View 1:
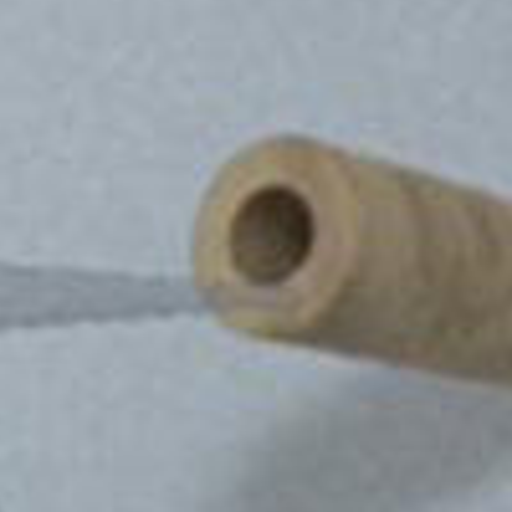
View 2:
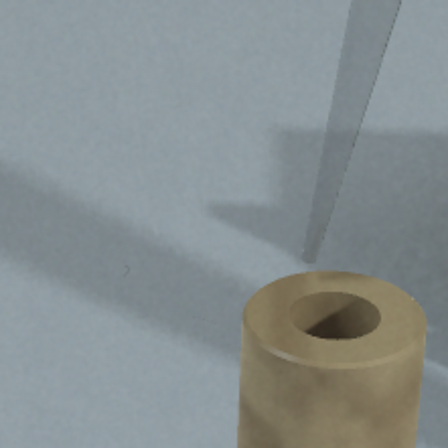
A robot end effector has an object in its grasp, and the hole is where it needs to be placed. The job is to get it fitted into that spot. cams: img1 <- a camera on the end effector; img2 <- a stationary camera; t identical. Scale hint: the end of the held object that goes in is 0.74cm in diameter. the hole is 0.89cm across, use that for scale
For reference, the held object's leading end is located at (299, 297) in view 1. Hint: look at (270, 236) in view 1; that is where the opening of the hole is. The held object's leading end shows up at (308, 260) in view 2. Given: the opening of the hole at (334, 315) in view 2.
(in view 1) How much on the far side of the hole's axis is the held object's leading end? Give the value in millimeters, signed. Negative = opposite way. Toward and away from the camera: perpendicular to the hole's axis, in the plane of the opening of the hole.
-5.9
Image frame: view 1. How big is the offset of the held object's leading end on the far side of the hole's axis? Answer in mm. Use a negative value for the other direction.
-5.9
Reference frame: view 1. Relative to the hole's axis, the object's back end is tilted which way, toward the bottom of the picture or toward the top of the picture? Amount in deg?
9° down
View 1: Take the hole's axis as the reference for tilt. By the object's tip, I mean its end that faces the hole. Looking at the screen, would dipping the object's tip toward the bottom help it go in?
Yes
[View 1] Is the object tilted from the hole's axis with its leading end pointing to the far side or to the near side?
Near side
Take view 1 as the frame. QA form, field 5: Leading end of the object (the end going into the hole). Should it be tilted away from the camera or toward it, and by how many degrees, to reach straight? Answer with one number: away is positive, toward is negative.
7°
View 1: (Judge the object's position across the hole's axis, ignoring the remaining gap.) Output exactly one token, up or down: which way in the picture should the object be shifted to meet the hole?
up
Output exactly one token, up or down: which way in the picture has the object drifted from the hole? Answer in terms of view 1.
down
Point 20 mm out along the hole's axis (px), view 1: (116, 197)
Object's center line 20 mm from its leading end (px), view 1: (113, 297)
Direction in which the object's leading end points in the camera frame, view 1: [0.86, 0.00, 0.50]
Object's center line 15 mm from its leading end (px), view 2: (345, 119)
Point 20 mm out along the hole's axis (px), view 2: (347, 126)
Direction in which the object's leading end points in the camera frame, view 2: [-0.19, 0.83, 0.52]
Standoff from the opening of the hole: 2.0 mm
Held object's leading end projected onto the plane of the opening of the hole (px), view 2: (307, 277)
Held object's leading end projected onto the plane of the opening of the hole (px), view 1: (313, 300)
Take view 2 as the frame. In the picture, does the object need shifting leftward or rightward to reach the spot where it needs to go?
It needs shifting rightward.
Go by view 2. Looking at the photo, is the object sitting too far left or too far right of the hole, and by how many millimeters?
Too far left, 2.9 mm
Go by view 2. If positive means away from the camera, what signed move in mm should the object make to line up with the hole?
-6.8 mm
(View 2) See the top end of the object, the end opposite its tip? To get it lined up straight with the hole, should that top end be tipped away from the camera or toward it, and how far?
Toward the camera, 5 degrees.
